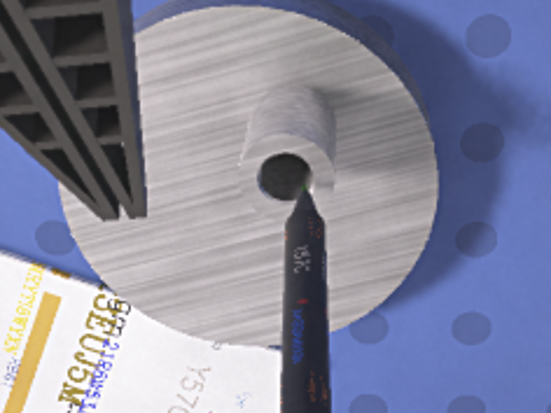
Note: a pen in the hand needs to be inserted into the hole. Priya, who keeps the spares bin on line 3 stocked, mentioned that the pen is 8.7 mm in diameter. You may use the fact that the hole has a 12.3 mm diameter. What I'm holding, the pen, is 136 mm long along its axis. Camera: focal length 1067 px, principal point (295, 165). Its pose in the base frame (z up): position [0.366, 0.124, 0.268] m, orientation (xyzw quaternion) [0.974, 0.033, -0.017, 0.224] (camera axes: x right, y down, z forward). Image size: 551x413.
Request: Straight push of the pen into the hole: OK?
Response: Not yet. Swing the pen's tail end 2.6° to the left and 2.7° toward the viewer, pivoting on its leading end. Move the pen 4.4 mm to the left. Then push it straight in.
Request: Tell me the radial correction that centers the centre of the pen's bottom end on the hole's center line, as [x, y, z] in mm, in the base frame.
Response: [-4.4, 0.5, 0.0]
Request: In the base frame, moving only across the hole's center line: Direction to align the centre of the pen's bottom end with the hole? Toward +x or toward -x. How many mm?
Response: -x, 4.4 mm
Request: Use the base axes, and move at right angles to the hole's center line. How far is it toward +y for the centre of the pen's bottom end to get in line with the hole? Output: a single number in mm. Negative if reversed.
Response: +0.5
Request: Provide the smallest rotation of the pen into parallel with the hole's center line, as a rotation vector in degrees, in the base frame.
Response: [-3, -3, 0]
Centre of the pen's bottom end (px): (305, 184)
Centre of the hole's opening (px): (286, 178)
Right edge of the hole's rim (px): (312, 181)
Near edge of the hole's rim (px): (288, 154)
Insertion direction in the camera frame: [0.05, -0.44, 0.90]
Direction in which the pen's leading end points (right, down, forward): [0.01, -0.48, 0.88]
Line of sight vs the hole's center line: 26.7°
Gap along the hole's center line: 1.5 mm
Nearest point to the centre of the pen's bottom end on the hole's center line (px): (286, 181)
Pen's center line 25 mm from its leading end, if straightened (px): (300, 239)
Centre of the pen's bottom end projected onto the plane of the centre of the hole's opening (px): (305, 181)
